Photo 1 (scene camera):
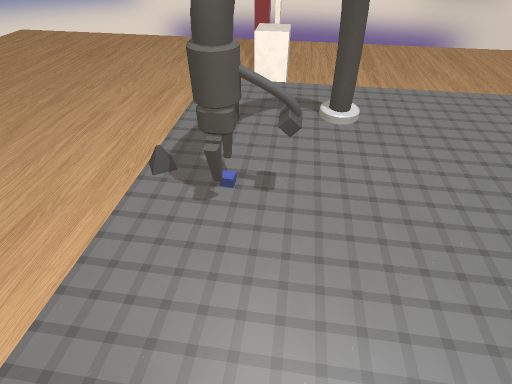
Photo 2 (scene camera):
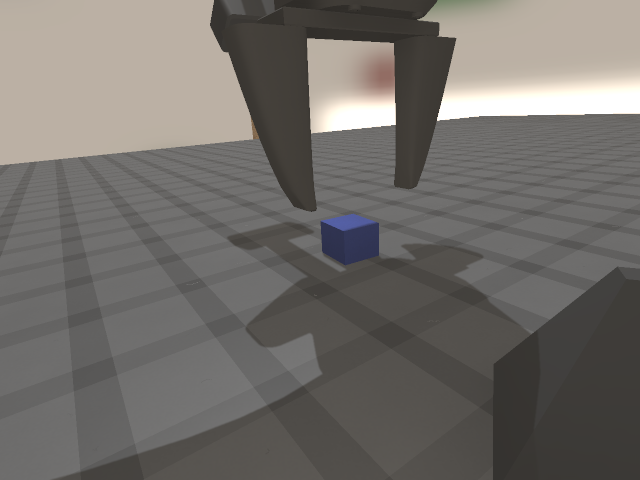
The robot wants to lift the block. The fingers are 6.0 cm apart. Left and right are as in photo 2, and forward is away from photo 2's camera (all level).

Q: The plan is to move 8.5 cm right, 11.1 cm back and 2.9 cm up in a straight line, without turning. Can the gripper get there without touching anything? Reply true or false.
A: true
